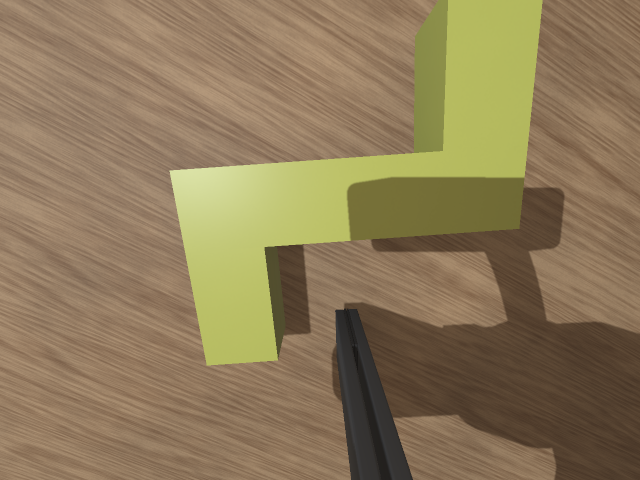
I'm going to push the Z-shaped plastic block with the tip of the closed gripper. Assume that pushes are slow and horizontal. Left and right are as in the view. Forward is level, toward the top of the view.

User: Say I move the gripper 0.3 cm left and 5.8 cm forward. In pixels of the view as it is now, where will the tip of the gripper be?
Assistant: [341, 194]

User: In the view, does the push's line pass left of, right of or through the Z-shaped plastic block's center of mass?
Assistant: Through it

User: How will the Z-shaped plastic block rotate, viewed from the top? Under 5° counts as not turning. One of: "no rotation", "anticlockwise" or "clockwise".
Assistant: no rotation
